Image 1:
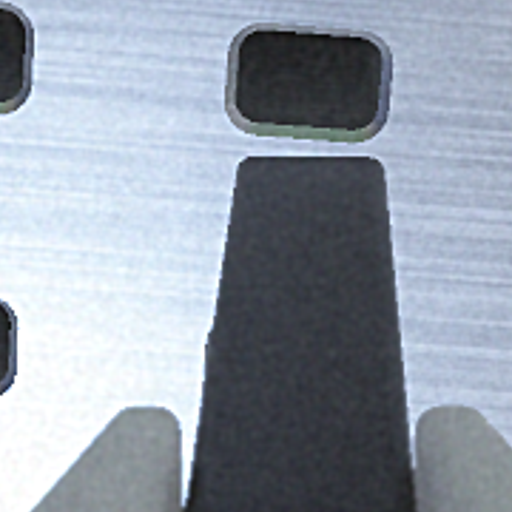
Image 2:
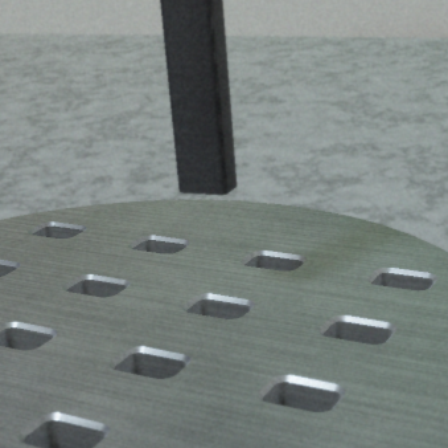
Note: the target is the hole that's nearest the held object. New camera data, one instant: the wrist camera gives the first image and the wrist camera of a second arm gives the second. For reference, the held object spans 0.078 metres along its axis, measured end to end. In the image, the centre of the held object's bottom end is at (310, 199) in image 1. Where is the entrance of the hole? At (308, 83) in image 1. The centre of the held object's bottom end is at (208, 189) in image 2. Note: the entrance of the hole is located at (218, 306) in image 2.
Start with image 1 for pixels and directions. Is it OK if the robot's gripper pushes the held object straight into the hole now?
Not yet. Turn the held object 5° clockwise, as seen from its rear end. Move the held object 1.2 mm to the near side. Then guide it straight in.
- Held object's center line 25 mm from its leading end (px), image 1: (307, 305)
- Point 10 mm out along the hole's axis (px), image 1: (309, 109)
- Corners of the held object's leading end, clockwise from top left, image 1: (236, 154), (385, 155), (384, 242), (236, 241)
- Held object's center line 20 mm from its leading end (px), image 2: (201, 116)
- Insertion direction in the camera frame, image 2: [0.05, 0.92, 0.38]
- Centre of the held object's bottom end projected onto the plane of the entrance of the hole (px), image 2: (216, 307)
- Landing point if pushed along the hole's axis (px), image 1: (307, 93)
